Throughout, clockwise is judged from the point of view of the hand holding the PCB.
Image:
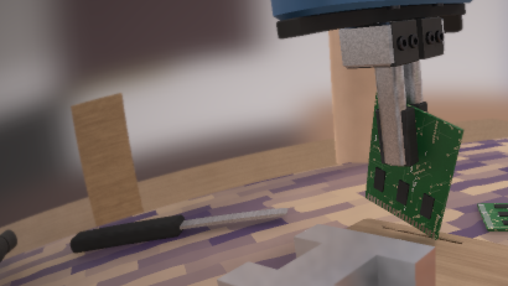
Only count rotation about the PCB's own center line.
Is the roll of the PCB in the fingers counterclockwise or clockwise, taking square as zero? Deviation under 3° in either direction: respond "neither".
Clockwise
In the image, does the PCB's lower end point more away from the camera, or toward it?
Away
